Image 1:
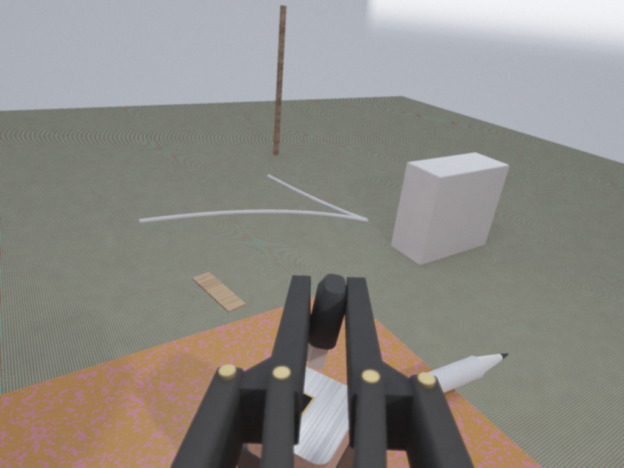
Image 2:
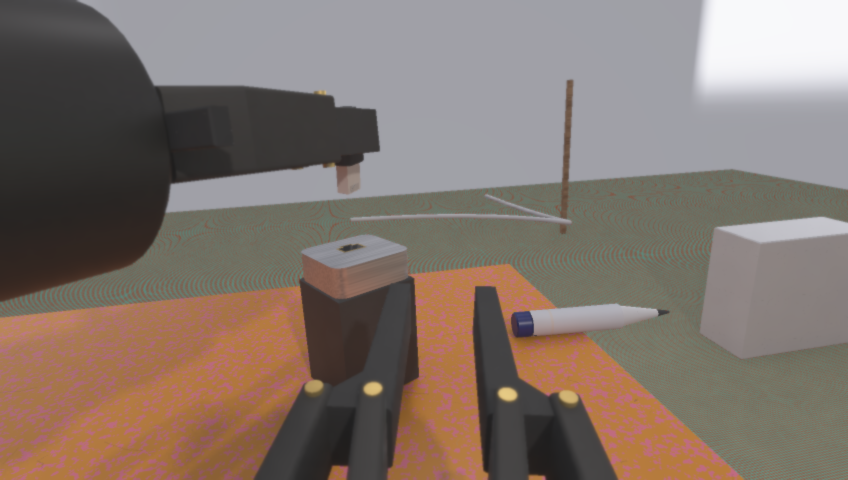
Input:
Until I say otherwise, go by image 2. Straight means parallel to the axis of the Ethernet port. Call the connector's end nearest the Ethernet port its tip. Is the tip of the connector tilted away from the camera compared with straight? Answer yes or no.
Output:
yes
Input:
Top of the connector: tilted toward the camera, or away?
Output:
Toward
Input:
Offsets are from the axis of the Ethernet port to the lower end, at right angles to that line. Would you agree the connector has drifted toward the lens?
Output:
Yes
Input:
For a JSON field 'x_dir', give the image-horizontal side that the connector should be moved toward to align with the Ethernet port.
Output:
left
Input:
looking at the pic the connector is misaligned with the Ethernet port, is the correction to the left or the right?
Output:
to the left
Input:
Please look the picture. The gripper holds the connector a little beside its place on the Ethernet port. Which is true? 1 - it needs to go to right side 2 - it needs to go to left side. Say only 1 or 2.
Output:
2
